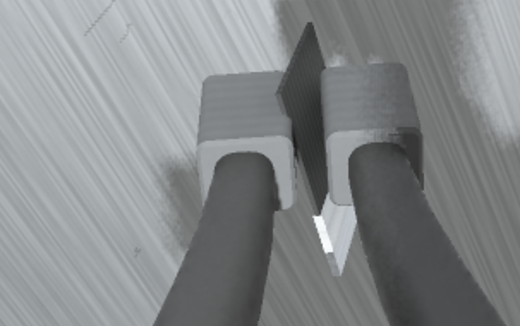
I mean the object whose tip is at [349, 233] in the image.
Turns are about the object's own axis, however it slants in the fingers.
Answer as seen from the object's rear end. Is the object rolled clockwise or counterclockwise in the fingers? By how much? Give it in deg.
clockwise, 15.4 degrees
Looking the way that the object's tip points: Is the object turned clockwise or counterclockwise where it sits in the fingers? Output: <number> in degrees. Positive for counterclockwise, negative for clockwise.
-15.4
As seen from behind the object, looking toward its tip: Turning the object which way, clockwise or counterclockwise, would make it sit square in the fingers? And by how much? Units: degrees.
counterclockwise, 15.4 degrees
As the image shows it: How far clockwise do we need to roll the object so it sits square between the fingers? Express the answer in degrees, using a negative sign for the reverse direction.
-15.4
